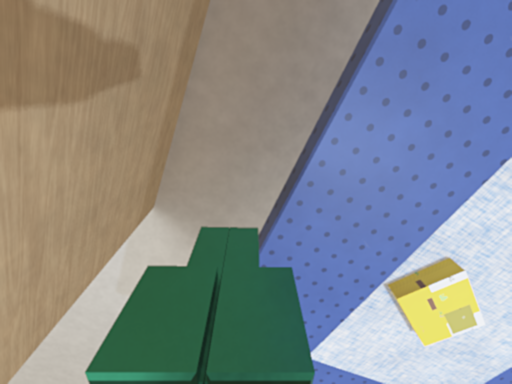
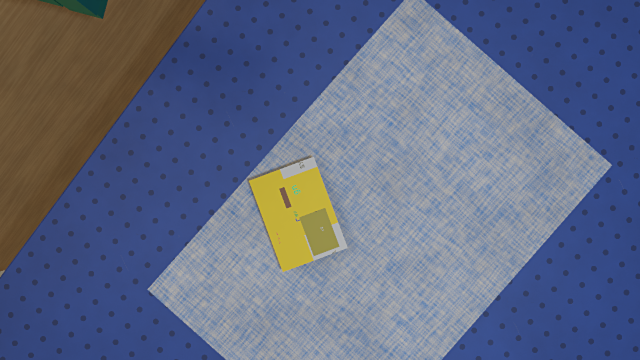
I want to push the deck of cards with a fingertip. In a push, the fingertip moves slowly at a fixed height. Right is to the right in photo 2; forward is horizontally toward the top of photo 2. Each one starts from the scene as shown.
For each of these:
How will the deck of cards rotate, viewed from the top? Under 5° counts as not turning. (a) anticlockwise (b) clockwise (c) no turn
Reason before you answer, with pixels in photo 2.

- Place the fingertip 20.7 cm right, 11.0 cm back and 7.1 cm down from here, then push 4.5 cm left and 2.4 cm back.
Center of mass: (298, 213)
Path: (340, 143) to (293, 169)
Looking along the push, its line passes 4.0 cm right of the center of mass.
Pushing on the right turns it counterclockwise.
Answer: a

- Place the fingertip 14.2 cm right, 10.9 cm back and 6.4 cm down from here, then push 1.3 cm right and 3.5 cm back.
Center of mass: (298, 213)
Path: (271, 142) to (285, 178)
The line of the push goes through the center of mass.
That leaves almost no lever to turn it.
Answer: c

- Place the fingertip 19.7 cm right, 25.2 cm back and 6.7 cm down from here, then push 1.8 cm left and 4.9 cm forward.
Center of mass: (298, 213)
Path: (329, 294) to (310, 242)
Looking along the push, its line passes 0.1 cm right of the center of mass.
That leaves almost no lever to turn it.
Answer: c

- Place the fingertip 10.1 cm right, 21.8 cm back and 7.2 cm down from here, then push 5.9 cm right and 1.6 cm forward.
Center of mass: (298, 213)
Path: (228, 257) to (290, 240)
Looking along the push, its line passes 2.2 cm right of the center of mass.
Pushing on the right turns it counterclockwise.
Answer: a

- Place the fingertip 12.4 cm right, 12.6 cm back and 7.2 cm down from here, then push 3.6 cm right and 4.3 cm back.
Center of mass: (298, 213)
Path: (253, 160) to (291, 205)
The line of the push goes through the center of mass.
That leaves almost no lever to turn it.
Answer: c
